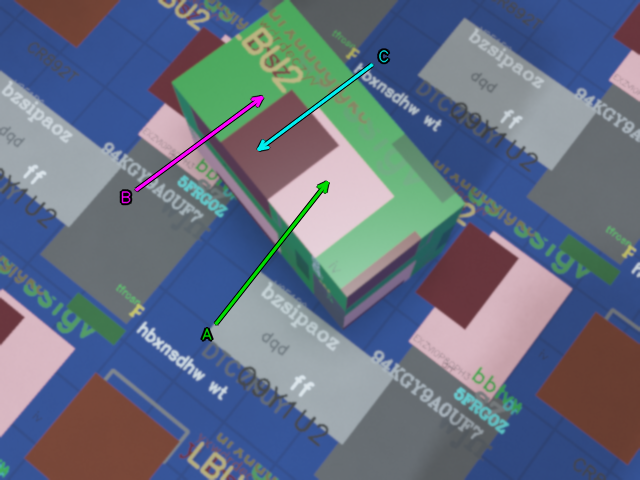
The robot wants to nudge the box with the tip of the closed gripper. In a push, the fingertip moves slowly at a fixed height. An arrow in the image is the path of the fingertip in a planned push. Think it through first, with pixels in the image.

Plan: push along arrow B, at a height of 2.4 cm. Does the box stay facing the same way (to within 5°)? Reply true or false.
Center of mass: (316, 173)
Path: (136, 189) to (261, 97)
Looking along the push, its line passes 5.0 cm left of the center of mass.
Pushing on the left turns it clockwise.
Answer: false
